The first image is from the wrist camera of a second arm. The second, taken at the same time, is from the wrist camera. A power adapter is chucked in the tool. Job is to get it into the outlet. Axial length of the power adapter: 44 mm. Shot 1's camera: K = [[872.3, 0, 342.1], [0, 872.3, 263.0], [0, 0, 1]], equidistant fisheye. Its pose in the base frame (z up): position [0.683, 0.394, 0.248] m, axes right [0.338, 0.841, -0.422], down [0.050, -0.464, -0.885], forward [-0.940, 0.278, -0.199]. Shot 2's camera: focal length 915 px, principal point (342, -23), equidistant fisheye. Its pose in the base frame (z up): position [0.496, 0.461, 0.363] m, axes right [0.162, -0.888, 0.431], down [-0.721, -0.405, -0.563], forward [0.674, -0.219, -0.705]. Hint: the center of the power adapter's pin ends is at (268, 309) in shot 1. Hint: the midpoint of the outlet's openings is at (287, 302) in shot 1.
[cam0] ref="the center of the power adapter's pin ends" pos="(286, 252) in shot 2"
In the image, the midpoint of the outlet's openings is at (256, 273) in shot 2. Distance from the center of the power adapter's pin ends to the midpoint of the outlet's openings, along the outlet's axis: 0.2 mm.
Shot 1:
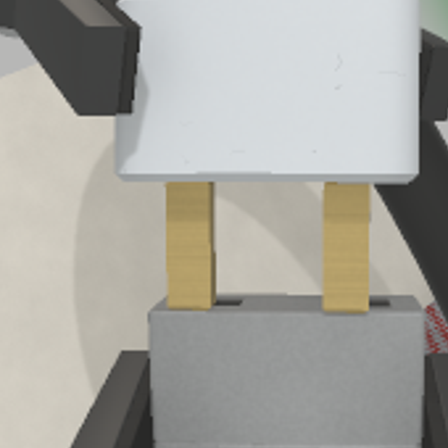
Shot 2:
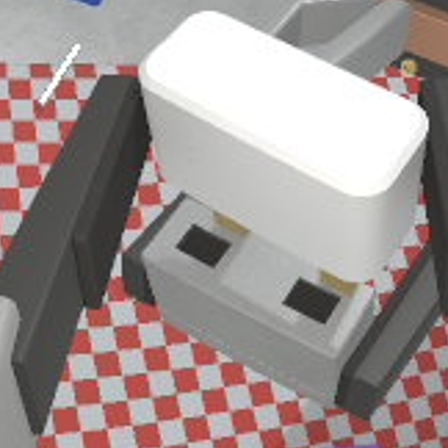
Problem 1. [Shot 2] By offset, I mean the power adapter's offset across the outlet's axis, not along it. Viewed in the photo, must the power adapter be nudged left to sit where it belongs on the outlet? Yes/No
Yes

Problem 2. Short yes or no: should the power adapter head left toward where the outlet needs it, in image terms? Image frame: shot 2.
Yes

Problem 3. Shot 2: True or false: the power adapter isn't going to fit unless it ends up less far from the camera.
True

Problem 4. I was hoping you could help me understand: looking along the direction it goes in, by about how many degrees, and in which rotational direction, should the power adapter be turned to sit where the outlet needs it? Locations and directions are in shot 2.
3° counterclockwise

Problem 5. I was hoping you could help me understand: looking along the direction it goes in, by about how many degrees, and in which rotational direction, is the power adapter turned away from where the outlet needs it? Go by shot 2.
3° clockwise

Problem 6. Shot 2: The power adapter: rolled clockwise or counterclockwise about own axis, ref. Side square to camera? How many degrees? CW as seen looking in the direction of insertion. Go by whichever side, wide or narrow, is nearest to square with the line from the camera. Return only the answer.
Clockwise, 36 deg

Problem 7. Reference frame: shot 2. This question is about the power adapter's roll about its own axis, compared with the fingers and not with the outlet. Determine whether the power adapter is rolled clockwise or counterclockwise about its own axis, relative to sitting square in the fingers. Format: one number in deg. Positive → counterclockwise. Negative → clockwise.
-31
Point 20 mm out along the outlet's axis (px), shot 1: (287, 167)
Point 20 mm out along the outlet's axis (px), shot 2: (249, 211)
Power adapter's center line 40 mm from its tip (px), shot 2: (279, 108)
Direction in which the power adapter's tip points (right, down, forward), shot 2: [-0.02, 0.74, 0.67]
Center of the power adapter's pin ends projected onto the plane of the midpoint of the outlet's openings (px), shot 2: (286, 252)
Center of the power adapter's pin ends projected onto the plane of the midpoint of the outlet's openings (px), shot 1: (268, 310)
